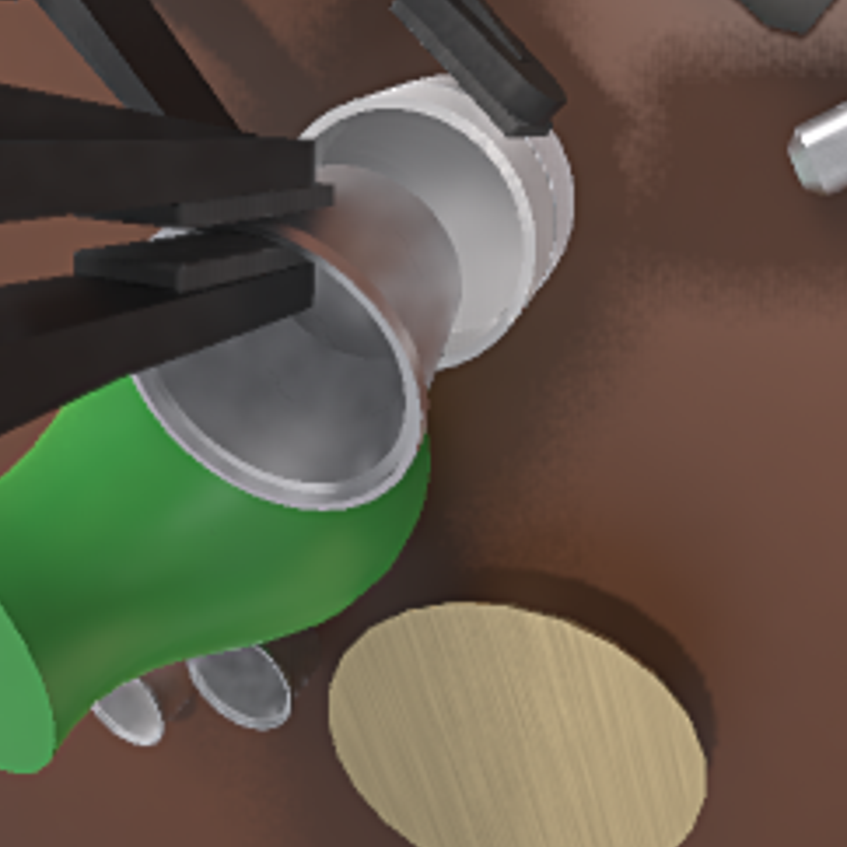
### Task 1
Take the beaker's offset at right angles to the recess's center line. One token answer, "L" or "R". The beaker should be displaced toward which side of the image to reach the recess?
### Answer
R
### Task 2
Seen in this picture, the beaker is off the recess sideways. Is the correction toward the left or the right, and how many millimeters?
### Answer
Toward the right, 2 mm
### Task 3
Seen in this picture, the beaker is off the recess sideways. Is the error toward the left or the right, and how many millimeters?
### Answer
Toward the left, 2 mm
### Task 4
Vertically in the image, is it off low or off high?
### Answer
Low
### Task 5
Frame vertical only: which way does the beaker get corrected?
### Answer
Toward the top
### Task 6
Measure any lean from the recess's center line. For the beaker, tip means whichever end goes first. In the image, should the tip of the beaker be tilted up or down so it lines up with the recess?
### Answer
down
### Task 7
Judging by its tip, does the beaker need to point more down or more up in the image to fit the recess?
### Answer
down
